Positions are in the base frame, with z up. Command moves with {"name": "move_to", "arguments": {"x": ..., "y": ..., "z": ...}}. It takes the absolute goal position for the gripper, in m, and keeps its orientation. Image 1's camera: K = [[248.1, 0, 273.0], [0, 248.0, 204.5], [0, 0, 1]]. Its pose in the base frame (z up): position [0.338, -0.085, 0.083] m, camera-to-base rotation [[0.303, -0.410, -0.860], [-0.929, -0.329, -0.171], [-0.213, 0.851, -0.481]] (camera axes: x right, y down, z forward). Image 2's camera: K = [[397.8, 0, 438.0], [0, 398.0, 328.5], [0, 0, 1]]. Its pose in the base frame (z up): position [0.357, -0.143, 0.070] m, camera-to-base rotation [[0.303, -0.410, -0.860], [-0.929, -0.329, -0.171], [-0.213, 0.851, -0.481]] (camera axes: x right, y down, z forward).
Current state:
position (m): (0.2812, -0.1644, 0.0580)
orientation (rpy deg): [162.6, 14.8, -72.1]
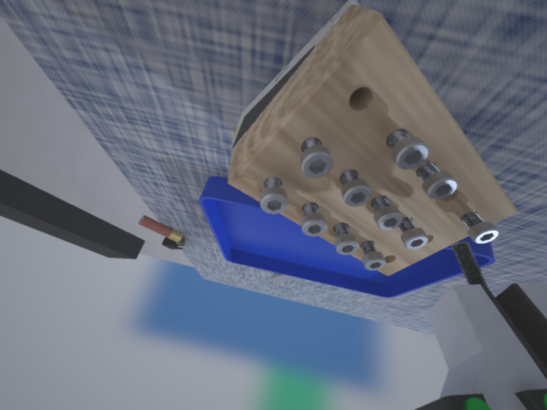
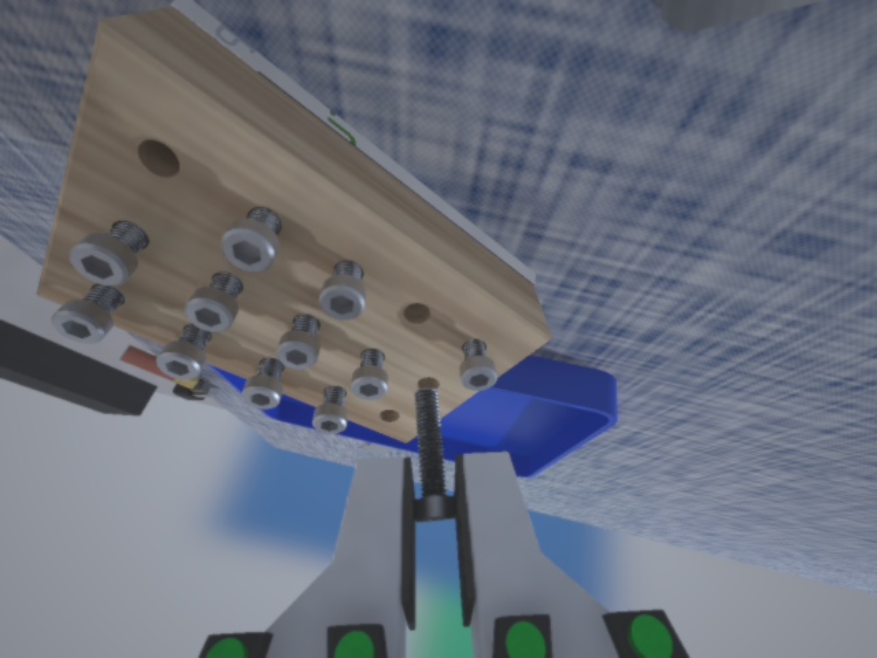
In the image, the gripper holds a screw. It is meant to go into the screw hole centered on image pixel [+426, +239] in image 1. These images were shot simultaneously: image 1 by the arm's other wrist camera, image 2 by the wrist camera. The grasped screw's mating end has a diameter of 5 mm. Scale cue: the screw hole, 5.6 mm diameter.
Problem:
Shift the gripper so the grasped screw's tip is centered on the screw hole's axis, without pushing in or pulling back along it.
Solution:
{"name": "move_to", "arguments": {"x": 0.2700, "y": -0.1695, "z": 0.0617}}
